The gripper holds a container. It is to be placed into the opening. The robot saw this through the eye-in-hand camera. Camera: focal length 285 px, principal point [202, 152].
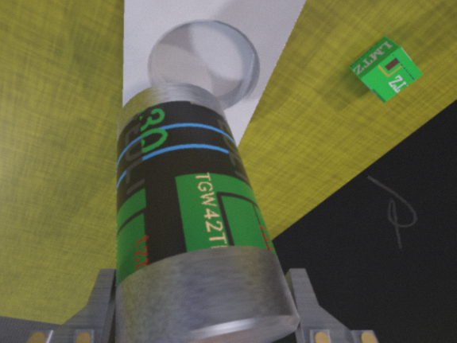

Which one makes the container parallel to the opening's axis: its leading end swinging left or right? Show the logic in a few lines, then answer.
Leading end at [172, 125]
50 mm back along its center line: [184, 194]
If it were straight, that would be at [165, 196]
The difference has a component of 19.3 px right
At about 2.05 px/mm, that's 19.3 / 2.05 = 9.4 mm
Its rear end leans asin(9.4 / 50) = 11° that way, so its leading end points left
Answer: Right
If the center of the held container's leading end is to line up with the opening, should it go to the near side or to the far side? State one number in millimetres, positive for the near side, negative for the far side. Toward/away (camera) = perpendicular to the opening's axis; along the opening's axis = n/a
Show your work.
Leading end at [172, 125], opening at [203, 75]
Gap along the axis ≈ 27.9 mm
Pushed straight in, it lands at [175, 96]
Its miss has a component of 22.8 px to the far side
Scale that way ≈ 1.29 px/mm
Offset = 22.8 / 1.29 = 17.7 mm
Answer: 17.7
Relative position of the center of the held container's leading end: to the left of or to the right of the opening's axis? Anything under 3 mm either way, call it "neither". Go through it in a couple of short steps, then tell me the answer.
Leading end at [172, 125], opening at [203, 75]
Gap along the axis ≈ 27.9 mm
Pushed straight in, it lands at [175, 96]
Its miss has a component of 27.1 px left
Scale that way ≈ 1.55 px/mm
Offset = 27.1 / 1.55 = 17.5 mm
Answer: Left
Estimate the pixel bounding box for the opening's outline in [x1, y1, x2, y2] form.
[150, 23, 256, 115]
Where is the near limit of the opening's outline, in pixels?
[208, 23]
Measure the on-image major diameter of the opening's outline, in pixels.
106 px
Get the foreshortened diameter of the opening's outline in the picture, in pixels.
92 px
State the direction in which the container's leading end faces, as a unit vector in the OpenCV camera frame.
[-0.19, -0.74, 0.65]
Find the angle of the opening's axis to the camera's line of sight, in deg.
34°
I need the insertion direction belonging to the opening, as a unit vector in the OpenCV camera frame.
[0.00, -0.75, 0.66]
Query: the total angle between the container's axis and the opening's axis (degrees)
11°
